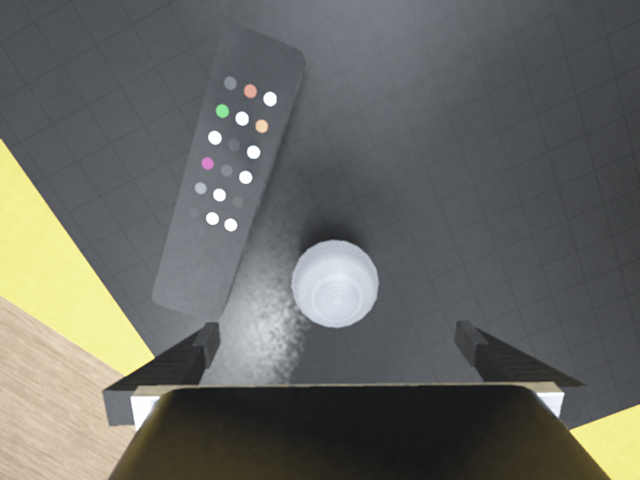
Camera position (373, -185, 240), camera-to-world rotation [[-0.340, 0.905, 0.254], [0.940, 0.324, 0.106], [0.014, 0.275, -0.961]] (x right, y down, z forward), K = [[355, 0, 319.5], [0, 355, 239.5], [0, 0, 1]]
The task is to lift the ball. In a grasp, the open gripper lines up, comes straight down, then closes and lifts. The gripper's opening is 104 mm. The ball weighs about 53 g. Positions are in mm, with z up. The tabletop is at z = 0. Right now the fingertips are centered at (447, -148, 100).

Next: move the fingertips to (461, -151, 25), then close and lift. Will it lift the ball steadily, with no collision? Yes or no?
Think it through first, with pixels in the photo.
Open fingertips: (239, 288) and (397, 287)
Their height above the table: 25 mm
Way in: clear.
The fingers overlap it by 31 mm from their tips.
Width at the pads: 54 mm
Once gripped, the pads press on it head-on.
Weight: about 53 g
Center of mass: (334, 283), 5 mm horizontally from the middle of where it's gripped
The pads can hold that.
Answer: Yes

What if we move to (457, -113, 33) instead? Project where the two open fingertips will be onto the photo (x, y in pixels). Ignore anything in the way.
(296, 306) and (457, 305)

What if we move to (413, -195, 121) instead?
(99, 241) and (398, 240)

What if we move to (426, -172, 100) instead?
(177, 272) and (425, 271)

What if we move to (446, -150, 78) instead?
(228, 306) and (435, 305)

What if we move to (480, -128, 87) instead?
(247, 384) and (452, 382)

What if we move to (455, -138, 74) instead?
(247, 323) and (446, 322)

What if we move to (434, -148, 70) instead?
(242, 279) and (443, 278)

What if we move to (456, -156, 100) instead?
(198, 343) and (431, 342)
